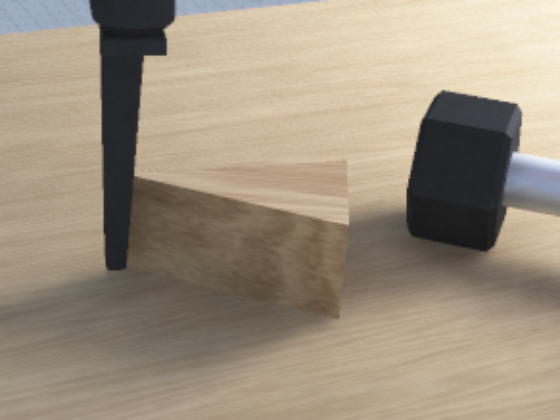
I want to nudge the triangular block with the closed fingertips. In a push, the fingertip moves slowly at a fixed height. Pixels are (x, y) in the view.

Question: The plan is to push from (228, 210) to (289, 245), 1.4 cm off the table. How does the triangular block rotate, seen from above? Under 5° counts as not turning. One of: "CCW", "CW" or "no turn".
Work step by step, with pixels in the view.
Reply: In the view, it goes mostly right.
The center of mass is at (269, 232). Projected to the push's height, it's at (268, 247).
The push's line passes above the center of mass.
Pushing right, above the center of mass, turns it clockwise.
Answer: CW
